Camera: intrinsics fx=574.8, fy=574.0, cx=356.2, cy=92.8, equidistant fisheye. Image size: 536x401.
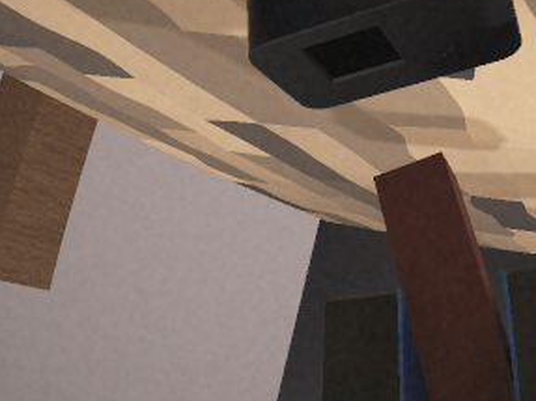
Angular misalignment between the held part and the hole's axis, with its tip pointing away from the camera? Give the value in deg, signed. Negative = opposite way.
+8
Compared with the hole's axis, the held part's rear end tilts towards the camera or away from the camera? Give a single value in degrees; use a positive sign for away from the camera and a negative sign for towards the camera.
-8
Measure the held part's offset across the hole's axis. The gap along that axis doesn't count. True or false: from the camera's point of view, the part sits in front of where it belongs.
False
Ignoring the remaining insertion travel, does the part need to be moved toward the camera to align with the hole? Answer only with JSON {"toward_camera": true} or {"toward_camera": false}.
{"toward_camera": true}
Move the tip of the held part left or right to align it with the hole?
Left
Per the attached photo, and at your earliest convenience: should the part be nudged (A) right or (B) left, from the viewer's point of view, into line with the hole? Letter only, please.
B
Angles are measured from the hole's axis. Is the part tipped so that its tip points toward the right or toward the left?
Its tip points toward the left.
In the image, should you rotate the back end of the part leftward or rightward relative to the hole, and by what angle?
Leftward, 6°
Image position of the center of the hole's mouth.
(354, 56)
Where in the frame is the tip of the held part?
(416, 177)
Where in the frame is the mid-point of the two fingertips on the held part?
(462, 299)
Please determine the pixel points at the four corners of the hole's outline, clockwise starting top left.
(303, 50), (378, 27), (401, 62), (334, 81)
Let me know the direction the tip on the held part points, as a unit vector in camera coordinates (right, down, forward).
[-0.21, -0.80, 0.57]
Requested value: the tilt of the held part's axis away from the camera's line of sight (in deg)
65°
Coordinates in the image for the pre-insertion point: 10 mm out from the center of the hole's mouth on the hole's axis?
(361, 104)
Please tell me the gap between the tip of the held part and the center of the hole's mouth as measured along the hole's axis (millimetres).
22 mm
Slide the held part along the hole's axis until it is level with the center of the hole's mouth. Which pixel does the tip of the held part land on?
(399, 75)
